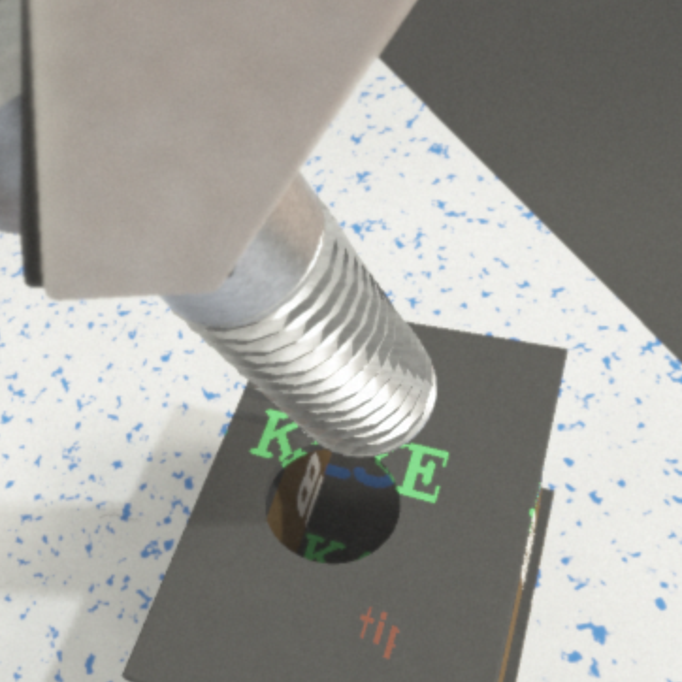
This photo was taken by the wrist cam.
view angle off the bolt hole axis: 28 degrees
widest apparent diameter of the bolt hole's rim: 137 px
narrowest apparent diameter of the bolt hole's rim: 121 px
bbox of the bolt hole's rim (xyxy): [263, 442, 400, 563]
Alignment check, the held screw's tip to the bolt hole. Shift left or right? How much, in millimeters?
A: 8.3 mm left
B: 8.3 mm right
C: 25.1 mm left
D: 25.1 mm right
A
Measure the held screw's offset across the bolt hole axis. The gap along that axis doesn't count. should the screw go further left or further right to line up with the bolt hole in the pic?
further left
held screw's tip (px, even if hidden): (364, 392)
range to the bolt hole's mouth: 15.6 cm
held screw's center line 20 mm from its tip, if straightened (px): (348, 301)
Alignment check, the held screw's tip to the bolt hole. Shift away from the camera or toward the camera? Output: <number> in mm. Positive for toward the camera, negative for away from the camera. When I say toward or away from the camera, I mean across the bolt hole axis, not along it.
0.4
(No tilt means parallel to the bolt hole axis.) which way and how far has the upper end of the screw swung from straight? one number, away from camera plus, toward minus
-8°
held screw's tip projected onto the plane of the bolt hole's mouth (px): (382, 490)
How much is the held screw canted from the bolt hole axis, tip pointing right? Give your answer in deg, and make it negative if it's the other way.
15
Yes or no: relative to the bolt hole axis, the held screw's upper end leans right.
no
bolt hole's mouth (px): (329, 500)
